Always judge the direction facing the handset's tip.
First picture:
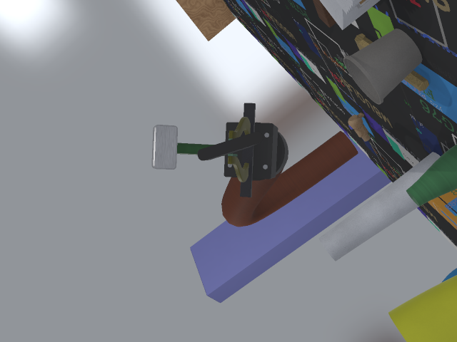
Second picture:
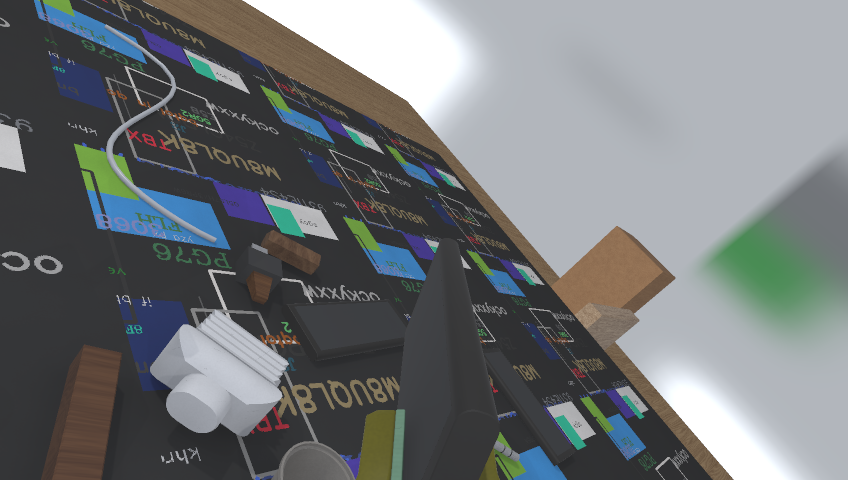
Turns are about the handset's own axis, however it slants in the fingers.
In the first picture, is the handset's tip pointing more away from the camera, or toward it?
toward
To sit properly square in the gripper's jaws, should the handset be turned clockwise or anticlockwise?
clockwise
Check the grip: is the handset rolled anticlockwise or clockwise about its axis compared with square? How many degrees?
20° anticlockwise
